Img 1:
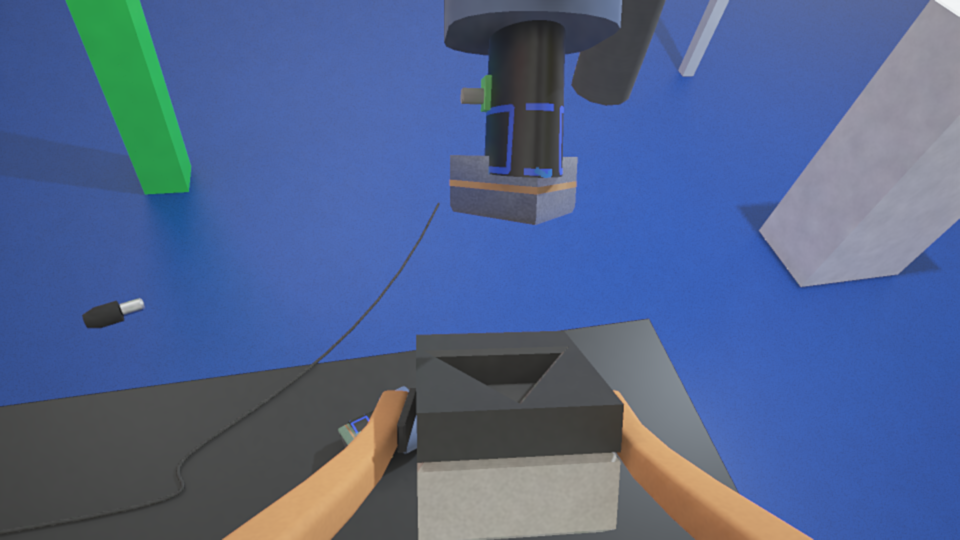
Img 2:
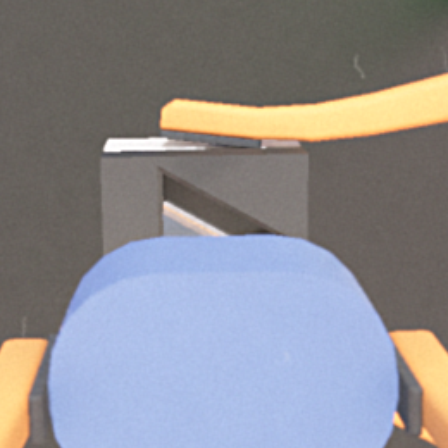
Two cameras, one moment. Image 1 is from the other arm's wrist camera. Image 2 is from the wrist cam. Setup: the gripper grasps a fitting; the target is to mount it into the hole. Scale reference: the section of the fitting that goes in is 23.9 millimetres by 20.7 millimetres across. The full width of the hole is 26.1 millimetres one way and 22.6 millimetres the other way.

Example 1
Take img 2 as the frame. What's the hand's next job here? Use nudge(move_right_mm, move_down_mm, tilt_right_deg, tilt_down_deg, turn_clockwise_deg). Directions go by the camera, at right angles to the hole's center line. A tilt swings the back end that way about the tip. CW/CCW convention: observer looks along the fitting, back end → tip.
nudge(0.0, 2.3, 0, 0, 0)
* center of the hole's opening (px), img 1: (504, 364)
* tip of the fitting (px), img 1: (519, 215)
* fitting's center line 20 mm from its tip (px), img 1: (523, 98)
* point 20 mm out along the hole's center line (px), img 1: (506, 259)
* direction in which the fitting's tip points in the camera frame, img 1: [-0.02, 0.98, 0.20]
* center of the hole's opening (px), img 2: (205, 244)
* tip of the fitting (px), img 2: (210, 274)
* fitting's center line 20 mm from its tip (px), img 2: (215, 315)
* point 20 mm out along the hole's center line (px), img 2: (209, 275)
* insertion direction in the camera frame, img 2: [-0.01, -0.16, 0.99]
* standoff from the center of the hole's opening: 28 mm
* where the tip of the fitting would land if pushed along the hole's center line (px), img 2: (205, 232)
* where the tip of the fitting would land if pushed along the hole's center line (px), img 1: (516, 363)
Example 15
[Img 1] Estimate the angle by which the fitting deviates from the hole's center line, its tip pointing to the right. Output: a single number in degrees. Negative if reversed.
-0.4
